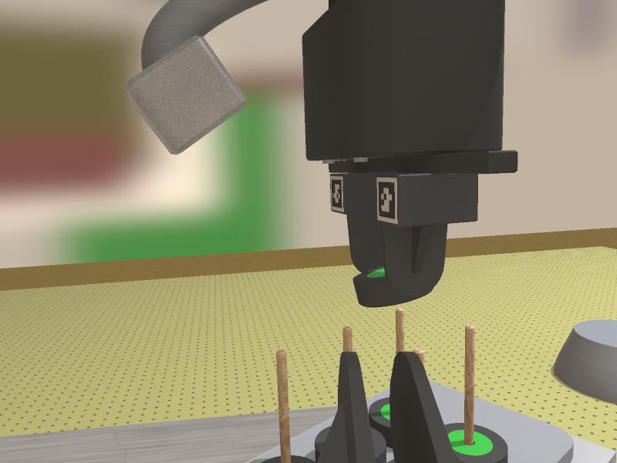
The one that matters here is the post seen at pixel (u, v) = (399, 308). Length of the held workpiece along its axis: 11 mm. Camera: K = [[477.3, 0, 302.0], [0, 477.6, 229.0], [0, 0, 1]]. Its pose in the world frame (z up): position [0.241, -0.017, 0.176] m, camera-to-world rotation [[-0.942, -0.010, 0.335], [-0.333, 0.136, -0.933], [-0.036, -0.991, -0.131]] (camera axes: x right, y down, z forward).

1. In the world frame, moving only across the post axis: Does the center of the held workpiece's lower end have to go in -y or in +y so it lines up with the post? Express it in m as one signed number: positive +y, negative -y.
-0.0308
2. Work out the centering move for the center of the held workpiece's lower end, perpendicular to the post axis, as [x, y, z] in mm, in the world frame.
[3.1, -30.8, 0.0]
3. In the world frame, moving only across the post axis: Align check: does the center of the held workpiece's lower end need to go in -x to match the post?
No
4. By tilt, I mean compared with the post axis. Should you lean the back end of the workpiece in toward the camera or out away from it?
toward
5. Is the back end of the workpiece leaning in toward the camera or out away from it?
away
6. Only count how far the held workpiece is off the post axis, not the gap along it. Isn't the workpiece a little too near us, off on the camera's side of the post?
Yes
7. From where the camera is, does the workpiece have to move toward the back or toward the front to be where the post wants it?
back
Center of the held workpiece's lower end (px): (396, 295)
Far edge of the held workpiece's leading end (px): (396, 287)
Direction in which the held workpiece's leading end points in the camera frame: [0.25, 0.97, 0.05]
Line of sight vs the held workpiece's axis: 77°
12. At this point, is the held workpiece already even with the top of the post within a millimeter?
No
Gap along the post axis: 0.0147 m
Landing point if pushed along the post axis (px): (396, 330)
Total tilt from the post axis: 13°
